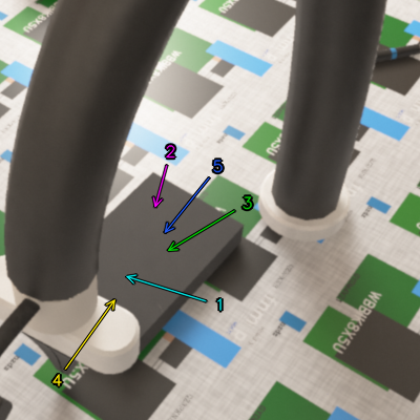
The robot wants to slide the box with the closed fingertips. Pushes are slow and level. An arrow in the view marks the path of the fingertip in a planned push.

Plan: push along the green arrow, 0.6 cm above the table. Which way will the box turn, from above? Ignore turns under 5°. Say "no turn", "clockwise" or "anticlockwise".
no turn
